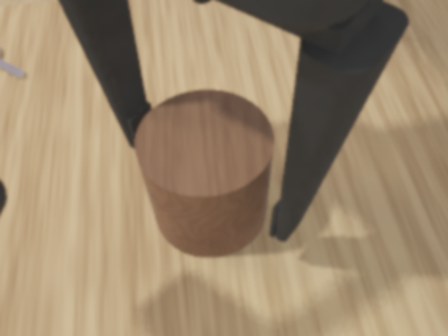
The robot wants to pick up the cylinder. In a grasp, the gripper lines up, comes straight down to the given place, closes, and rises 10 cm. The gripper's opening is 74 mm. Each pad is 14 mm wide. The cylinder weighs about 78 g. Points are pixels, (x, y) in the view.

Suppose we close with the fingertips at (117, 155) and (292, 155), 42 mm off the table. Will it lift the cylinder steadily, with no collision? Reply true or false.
true
